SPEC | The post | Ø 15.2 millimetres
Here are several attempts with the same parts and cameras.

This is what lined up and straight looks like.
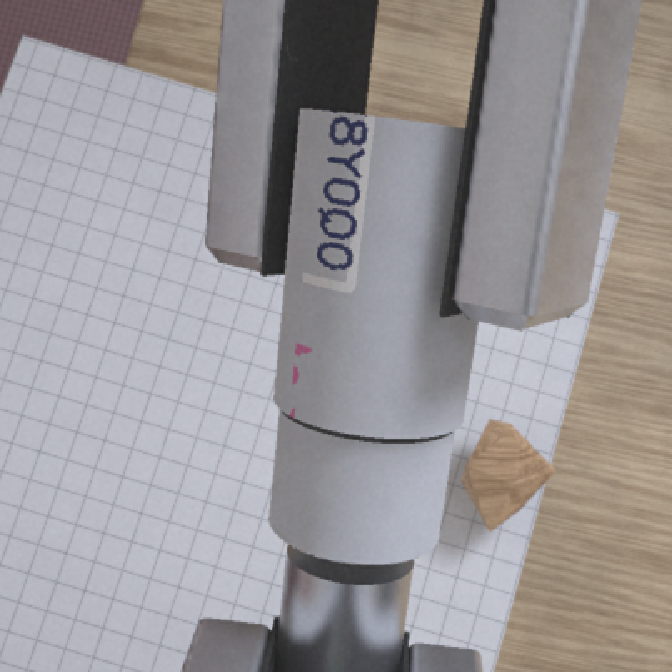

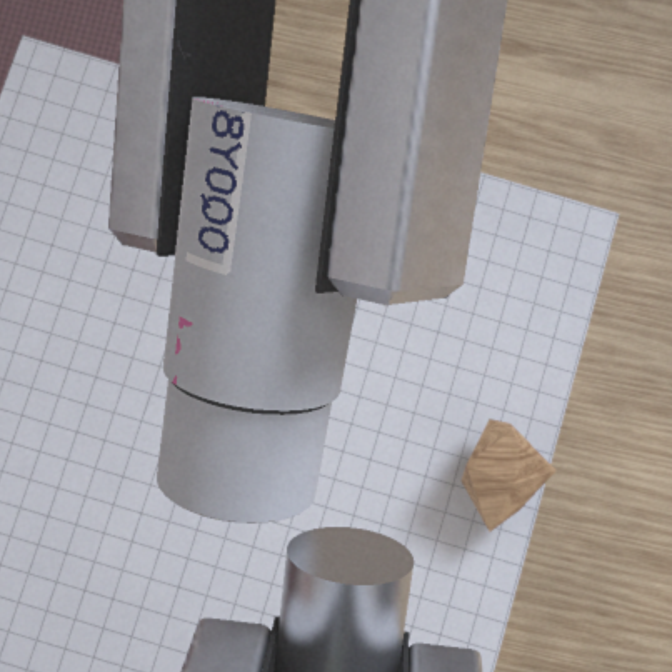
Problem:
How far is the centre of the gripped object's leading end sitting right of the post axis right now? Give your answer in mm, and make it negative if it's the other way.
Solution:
-14.7

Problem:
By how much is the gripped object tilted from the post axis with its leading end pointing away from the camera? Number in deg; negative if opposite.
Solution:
3

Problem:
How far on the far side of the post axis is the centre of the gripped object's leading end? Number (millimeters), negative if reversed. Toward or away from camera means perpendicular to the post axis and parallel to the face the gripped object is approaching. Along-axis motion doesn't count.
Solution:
10.3

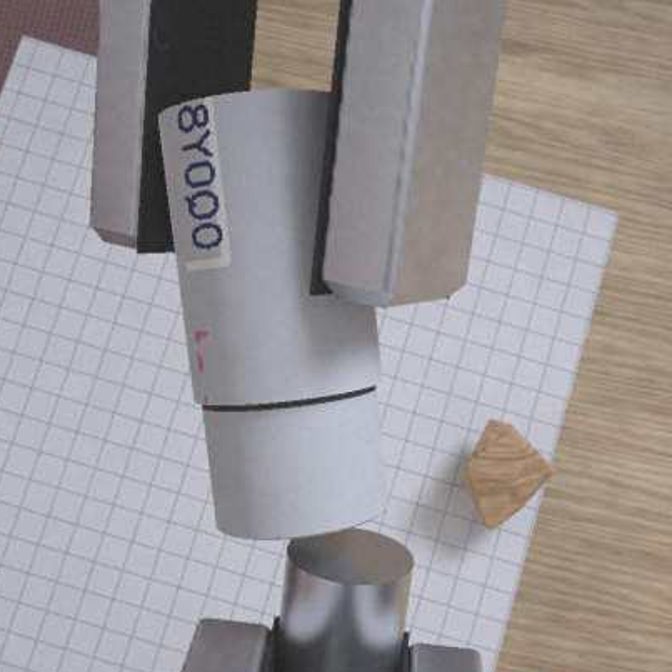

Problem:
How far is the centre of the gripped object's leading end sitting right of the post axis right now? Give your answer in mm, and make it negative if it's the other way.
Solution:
-6.1

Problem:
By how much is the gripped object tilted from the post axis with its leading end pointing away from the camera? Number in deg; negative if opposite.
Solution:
-9

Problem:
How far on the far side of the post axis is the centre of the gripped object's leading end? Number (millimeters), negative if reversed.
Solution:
-0.3
